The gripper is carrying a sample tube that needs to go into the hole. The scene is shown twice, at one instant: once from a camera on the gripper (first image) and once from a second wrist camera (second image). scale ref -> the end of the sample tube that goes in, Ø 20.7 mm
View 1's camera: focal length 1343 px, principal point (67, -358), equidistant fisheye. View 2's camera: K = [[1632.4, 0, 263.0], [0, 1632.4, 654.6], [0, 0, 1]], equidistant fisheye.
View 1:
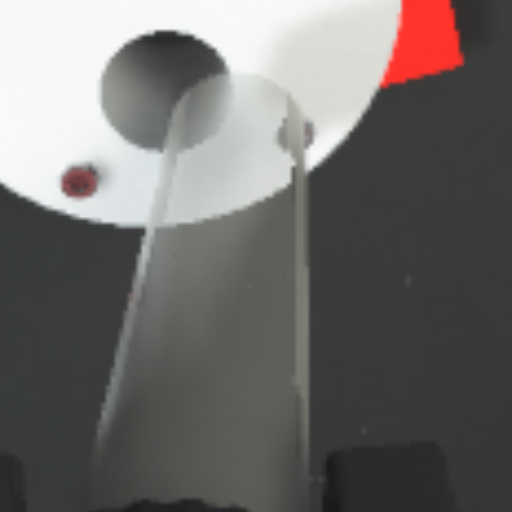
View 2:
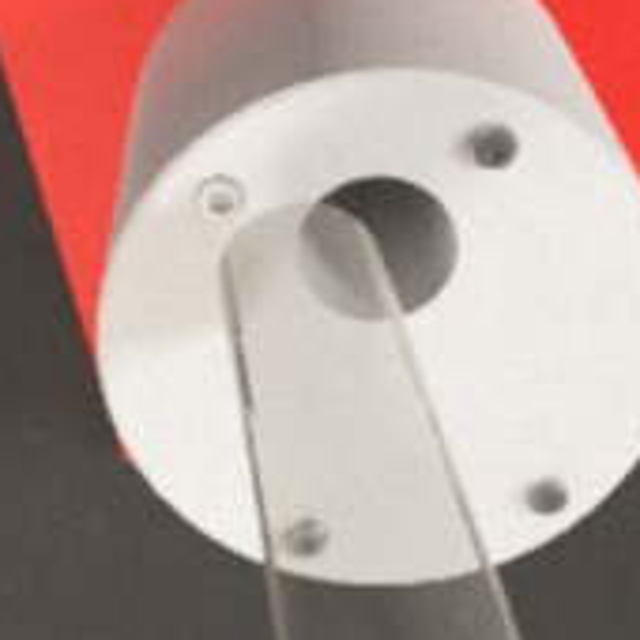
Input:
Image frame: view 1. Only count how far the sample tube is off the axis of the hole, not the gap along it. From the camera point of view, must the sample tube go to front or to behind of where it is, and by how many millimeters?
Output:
To front, 3 mm

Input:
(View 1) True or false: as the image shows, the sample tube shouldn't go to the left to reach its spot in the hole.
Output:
False

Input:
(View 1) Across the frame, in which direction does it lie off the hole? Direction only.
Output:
right

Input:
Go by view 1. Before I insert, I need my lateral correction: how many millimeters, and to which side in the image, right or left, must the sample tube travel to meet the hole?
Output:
11 mm, left

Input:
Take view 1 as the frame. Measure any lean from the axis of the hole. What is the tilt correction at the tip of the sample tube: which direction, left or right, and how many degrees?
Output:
Left, 5°

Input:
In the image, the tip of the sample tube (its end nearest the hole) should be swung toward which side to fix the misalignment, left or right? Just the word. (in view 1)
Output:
left
